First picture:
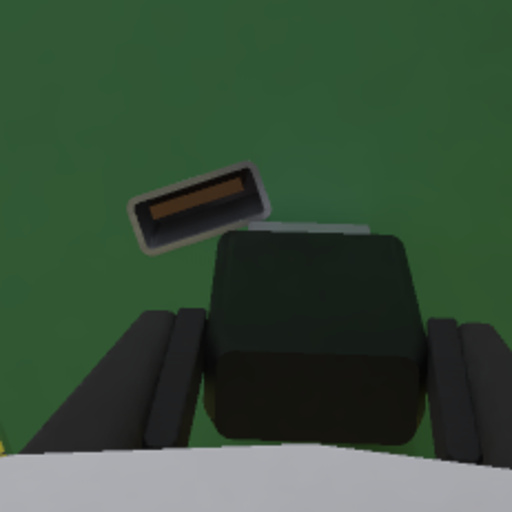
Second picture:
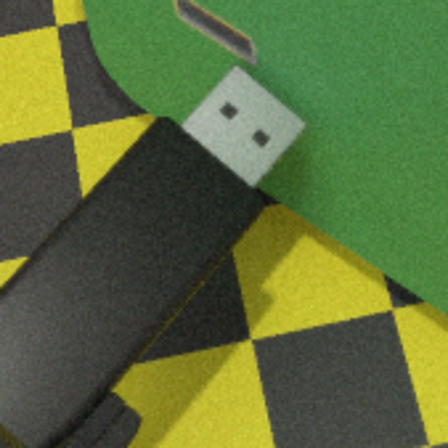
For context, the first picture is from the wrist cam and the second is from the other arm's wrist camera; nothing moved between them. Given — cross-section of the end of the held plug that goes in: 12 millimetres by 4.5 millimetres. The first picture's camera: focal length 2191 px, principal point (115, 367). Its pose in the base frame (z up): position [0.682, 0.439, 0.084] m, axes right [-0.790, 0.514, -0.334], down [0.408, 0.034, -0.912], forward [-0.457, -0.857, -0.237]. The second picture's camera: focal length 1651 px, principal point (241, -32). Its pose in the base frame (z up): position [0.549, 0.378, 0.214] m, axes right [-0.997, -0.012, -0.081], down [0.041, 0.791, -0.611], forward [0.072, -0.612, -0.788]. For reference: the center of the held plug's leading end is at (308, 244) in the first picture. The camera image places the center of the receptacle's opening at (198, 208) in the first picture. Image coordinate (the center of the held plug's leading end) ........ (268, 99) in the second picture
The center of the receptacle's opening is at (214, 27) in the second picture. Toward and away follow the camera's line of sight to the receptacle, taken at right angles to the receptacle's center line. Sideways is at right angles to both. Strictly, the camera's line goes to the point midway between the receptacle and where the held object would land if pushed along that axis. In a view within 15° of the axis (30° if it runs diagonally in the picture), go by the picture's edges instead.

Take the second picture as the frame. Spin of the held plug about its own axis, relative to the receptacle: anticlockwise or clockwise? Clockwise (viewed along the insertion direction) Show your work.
Across its leading end, its midline runs from (232, 69) to (304, 129)
Matched to the receptacle, that would run from (232, 77) to (305, 122)
So it's rolled about 20° clockwise
=> Clockwise
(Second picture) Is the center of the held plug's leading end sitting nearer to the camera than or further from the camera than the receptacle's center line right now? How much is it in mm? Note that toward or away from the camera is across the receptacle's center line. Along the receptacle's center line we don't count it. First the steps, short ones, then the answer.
The second picture: leading end at (268, 99), receptacle at (214, 27)
The first picture: leading end at (308, 244), receptacle at (198, 208)
Let g be the gap along the axis, d the offset away from the second picture's camera, and s the offset to the right in the second picture
s ≈ 11.3 mm
In the second picture it looks 1.7 mm out along the axis: 0.92 g + 0.4 d - 0.01 s = 1.7
In the first picture it looks 0.4 mm out along the axis: 0.22 g + 0.97 d - 0.14 s = 0.4
Solving: g = 1.2 mm, d = 1.8 mm
=> Further, 1.8 mm
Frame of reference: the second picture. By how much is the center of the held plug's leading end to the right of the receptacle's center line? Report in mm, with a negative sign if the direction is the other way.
11.3
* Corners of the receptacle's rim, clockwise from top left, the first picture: (132, 204), (249, 165), (265, 212), (148, 250)
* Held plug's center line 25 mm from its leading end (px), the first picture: (311, 307)
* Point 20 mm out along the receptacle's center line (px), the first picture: (185, 255)
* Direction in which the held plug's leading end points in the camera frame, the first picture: [0.07, -0.28, 0.96]
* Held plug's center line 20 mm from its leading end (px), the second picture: (169, 211)
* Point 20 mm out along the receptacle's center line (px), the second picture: (109, 134)
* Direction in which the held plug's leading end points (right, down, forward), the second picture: [0.62, -0.65, 0.44]
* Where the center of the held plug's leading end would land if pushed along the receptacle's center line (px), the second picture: (274, 92)
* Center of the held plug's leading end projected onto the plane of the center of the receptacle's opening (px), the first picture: (308, 241)
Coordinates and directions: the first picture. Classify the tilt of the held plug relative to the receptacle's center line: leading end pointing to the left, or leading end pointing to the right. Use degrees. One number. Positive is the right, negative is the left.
-1
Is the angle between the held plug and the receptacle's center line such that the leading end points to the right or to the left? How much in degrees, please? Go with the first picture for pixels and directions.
Left, 1 degree
